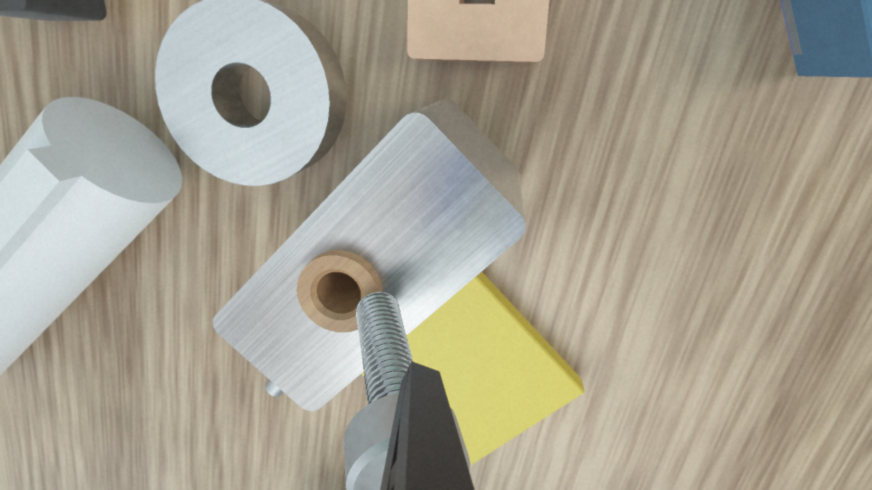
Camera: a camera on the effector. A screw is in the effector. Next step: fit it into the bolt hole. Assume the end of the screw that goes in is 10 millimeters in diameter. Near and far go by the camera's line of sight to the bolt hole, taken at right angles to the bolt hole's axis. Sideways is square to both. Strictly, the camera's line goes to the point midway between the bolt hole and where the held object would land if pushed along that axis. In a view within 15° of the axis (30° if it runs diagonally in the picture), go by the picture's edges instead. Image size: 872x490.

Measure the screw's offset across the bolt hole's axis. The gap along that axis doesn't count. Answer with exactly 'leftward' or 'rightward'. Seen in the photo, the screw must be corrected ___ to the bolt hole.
leftward

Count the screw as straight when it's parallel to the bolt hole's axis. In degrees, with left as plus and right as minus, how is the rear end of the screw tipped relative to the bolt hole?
-21°
